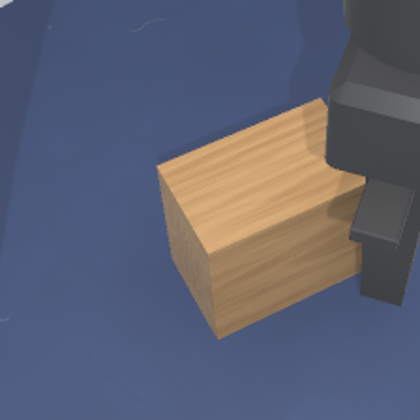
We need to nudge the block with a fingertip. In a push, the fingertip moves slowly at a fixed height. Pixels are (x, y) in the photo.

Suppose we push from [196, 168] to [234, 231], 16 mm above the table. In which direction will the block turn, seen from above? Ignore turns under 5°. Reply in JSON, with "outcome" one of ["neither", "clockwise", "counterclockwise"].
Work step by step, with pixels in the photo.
In the photo, it goes mostly down.
The center of mass is at [268, 220]. Projected to the push's height, it's at [268, 241].
The push's line passes left of the center of mass.
Pushing down, left of the center of mass, turns it counterclockwise.
Answer: {"outcome": "counterclockwise"}
